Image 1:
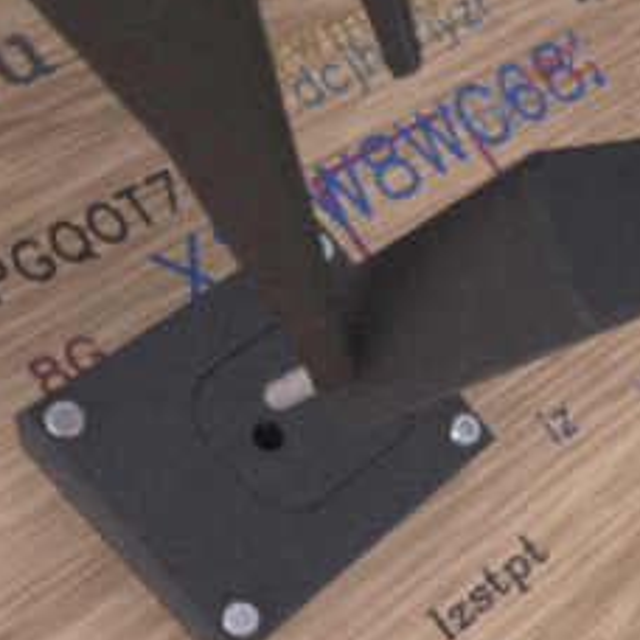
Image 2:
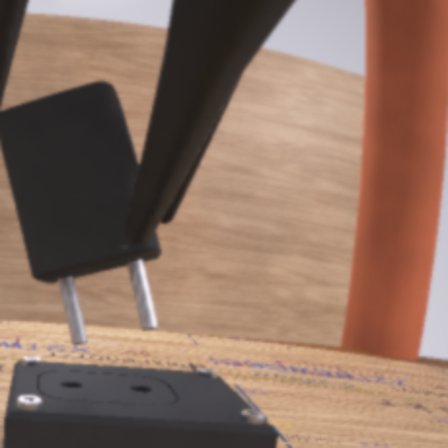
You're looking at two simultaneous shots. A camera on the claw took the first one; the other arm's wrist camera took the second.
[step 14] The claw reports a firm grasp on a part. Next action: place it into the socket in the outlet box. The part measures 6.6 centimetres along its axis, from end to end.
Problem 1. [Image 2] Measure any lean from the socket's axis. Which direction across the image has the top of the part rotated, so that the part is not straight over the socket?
Left

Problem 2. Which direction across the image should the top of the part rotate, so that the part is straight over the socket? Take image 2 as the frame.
Right

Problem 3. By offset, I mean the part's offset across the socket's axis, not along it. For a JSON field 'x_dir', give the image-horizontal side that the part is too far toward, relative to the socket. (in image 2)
right

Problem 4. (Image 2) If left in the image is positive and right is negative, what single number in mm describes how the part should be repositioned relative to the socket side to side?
+1.2 mm

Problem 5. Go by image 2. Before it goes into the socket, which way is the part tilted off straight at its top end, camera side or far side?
Far side
